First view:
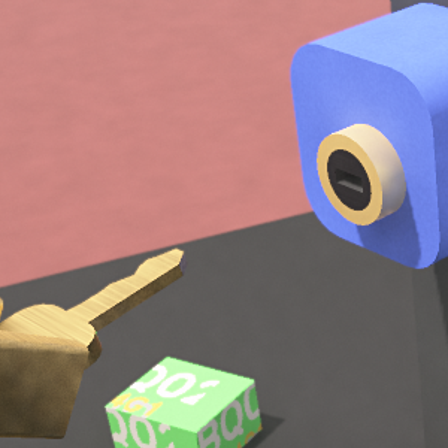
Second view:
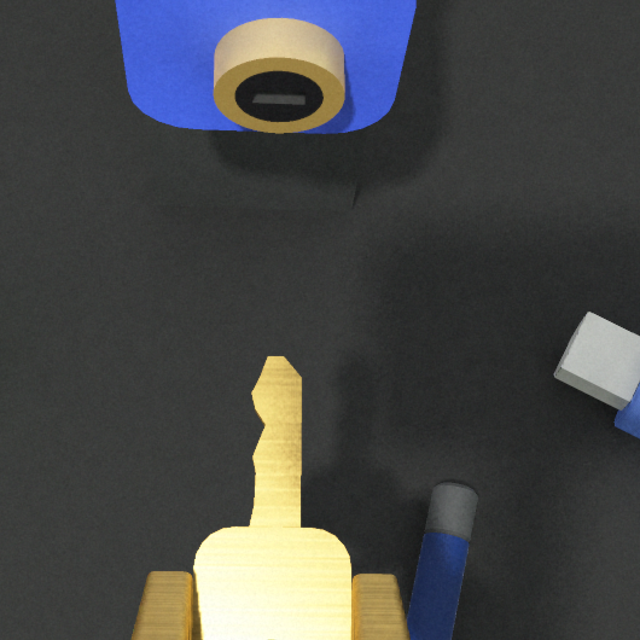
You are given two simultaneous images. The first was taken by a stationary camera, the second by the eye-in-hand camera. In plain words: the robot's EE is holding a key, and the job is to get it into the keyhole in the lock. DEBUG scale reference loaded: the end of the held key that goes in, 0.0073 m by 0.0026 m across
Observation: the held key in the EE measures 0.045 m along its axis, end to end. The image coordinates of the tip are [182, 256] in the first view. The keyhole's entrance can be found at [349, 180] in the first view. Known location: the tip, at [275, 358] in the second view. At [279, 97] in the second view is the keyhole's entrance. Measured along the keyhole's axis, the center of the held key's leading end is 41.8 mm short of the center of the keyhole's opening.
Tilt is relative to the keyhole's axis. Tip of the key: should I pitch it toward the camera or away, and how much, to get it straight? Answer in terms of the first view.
Away, 4°

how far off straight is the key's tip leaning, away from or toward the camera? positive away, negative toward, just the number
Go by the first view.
-4°
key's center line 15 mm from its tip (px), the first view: [116, 298]
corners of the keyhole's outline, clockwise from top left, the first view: [335, 167], [361, 178], [363, 192], [336, 182]
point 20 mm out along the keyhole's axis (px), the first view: [273, 214]
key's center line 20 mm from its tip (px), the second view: [273, 502]
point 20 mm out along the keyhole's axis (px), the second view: [277, 217]
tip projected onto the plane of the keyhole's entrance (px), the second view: [279, 97]
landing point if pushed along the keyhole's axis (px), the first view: [349, 180]
